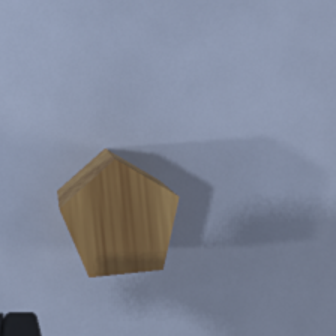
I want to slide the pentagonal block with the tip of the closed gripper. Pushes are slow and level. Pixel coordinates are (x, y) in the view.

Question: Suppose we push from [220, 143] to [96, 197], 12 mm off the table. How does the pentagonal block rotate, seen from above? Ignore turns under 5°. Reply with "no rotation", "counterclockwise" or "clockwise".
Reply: counterclockwise
